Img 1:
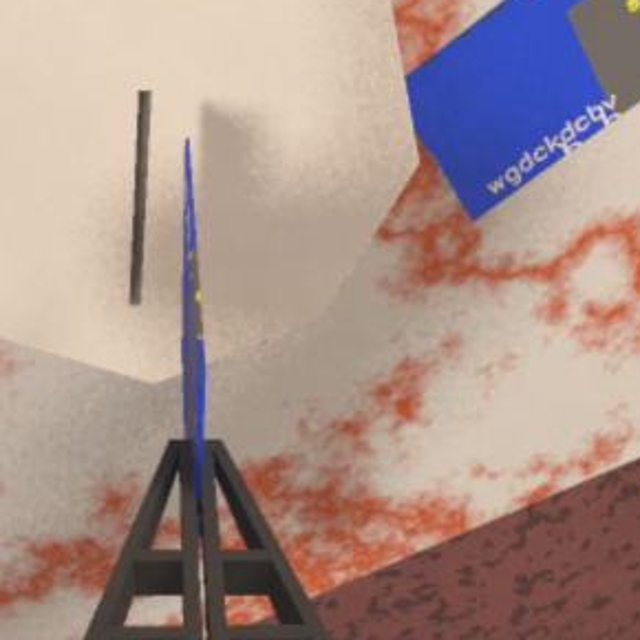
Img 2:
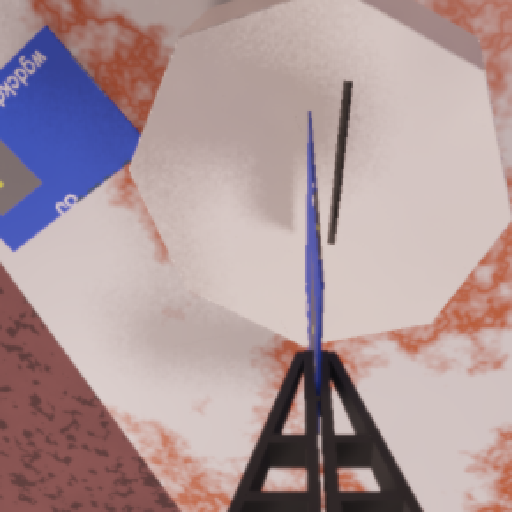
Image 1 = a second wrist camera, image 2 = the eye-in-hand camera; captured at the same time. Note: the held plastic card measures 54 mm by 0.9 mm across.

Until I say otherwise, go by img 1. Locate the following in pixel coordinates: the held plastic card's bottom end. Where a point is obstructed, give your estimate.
[184, 253]
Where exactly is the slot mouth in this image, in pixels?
[139, 205]
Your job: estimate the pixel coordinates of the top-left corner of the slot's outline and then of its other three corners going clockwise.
[138, 90], [151, 90], [140, 305], [129, 305]
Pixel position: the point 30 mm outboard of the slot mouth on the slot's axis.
[160, 265]
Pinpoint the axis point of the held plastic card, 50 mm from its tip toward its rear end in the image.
[191, 382]
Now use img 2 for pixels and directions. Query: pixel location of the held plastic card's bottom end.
[308, 200]
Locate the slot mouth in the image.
[339, 168]
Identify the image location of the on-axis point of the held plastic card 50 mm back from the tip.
[313, 296]
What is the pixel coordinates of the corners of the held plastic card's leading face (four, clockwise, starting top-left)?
[308, 115], [311, 115], [308, 273], [305, 273]
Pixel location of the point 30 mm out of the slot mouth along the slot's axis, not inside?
[327, 210]
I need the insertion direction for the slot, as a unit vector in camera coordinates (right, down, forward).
[0.15, -0.58, 0.80]
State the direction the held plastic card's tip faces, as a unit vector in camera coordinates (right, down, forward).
[-0.02, -0.60, 0.80]
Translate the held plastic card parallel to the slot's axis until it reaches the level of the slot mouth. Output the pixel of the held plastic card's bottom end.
[319, 165]
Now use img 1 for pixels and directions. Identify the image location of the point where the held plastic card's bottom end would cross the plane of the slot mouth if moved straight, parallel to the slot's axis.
[165, 205]
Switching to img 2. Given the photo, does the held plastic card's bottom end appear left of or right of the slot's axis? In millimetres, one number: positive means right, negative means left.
-6.4
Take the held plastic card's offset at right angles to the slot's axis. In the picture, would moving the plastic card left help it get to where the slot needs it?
No
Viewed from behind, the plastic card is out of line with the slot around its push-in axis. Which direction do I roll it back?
Clockwise
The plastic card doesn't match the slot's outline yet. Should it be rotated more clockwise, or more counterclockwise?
It should be rotated more clockwise.
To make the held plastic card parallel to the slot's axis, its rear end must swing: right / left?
left
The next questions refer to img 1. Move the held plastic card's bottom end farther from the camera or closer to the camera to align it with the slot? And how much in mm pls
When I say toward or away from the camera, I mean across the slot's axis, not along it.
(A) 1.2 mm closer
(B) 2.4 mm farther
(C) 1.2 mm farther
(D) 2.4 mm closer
D
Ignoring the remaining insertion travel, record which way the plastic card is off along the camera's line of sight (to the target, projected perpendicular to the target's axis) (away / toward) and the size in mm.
Away, 2.4 mm
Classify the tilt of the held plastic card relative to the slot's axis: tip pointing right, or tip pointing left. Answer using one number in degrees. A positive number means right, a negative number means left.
+8.8
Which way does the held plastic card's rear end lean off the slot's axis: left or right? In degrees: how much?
left, 8.8°
